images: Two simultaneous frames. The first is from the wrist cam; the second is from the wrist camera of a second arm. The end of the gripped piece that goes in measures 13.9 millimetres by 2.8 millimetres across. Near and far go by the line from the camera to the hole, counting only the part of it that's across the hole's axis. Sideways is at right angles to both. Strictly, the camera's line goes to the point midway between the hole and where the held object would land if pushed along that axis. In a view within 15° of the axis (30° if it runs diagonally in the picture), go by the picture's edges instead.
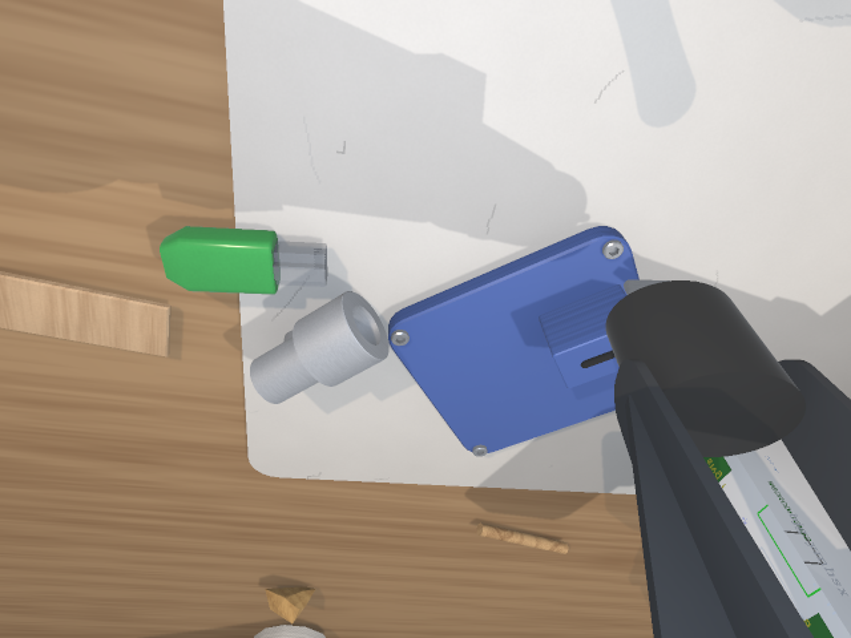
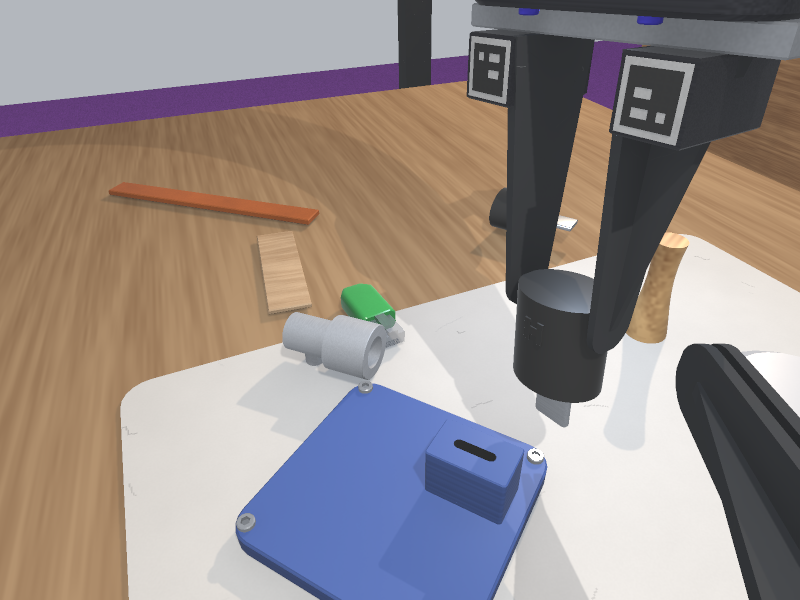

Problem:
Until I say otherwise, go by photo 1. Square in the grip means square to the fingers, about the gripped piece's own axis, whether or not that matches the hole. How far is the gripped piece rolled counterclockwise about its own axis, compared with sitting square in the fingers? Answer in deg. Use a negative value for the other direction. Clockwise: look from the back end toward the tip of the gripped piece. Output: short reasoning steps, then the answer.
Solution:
Across its tip, its midline runs from (624, 283) to (672, 284)
Square in the fingers, that would run from (624, 283) to (672, 284)
So it's rolled about 0°
So: 0
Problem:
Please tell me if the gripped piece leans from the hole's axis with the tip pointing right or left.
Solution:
Right
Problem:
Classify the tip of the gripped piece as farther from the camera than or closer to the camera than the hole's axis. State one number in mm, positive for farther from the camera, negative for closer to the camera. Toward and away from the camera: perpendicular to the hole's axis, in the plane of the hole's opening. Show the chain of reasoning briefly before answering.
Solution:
Photo 1: tip at (648, 284), hole at (603, 357)
Photo 2: tip at (551, 416), hole at (474, 450)
Let g be the gap along the axis, d the offset away from photo 1's camera, and s the offset to the right in photo 1
s ≈ 20.7 mm
In photo 1 it looks -13.5 mm out along the axis: 0.74 g + 0.67 d - 0.05 s = -13.5
In photo 2 it looks 14.3 mm out along the axis: 0.64 g - 0.75 d - 0.16 s = 14.3
Solving: g = 2.5 mm, d = -21.4 mm
So: -21.4
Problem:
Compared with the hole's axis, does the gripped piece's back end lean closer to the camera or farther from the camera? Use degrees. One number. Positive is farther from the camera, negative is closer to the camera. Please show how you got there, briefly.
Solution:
Tip at (648, 284)
30 mm back along its center line: (687, 355)
If it were straight, that would be at (700, 360)
The difference has a component of 8.5 px closer to the camera
At about 2.83 px/mm, that's 8.5 / 2.83 = 3.0 mm
Its back end leans asin(3.0 / 30) = 6° that way, so its tip points farther from the camera
So: -6
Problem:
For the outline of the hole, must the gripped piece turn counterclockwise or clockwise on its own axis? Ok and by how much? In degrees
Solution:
Counterclockwise, 26°
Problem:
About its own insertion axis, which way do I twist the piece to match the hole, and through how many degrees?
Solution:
Counterclockwise, through 26 degrees.
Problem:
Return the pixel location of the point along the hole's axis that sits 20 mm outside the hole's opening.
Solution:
(627, 406)
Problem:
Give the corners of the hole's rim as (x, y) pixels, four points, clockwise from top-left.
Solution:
(579, 362), (625, 345), (628, 353), (582, 369)
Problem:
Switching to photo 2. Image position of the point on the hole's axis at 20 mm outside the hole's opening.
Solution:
(478, 407)
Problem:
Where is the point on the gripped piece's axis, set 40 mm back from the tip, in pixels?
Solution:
(562, 314)
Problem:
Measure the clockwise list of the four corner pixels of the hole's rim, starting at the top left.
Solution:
(456, 437), (497, 455), (493, 463), (452, 445)
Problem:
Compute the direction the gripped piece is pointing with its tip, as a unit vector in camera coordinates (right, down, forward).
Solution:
[0.04, 0.88, 0.48]
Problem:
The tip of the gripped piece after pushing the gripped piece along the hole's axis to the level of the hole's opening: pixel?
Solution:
(550, 421)
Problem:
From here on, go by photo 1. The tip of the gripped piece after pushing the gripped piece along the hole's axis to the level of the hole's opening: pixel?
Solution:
(645, 279)
